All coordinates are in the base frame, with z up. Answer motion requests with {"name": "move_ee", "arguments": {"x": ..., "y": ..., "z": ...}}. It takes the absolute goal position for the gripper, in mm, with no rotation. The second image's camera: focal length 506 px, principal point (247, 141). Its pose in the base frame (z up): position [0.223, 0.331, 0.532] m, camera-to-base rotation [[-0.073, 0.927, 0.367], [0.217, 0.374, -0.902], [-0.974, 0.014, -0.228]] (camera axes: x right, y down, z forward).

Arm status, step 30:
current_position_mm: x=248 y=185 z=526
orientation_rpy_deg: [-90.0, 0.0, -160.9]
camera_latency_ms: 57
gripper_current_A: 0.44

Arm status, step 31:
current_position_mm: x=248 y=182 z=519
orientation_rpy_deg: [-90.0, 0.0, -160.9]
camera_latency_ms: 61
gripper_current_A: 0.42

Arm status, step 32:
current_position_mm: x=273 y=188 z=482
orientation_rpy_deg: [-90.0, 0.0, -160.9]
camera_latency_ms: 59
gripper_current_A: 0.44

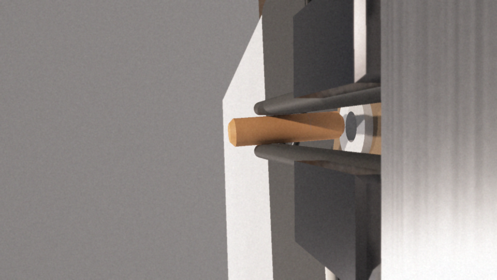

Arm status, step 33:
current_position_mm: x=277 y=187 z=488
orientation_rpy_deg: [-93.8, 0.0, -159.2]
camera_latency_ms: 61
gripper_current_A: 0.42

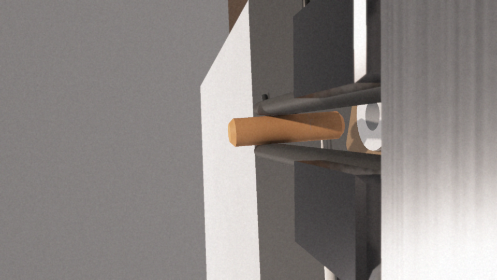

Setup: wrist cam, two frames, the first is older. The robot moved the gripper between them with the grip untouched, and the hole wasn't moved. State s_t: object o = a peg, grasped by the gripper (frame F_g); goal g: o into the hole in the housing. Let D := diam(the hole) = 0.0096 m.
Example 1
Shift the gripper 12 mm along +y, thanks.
{"name": "move_ee", "arguments": {"x": 277, "y": 199, "z": 488}}
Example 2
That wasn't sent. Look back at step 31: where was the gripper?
x=248 y=182 z=519
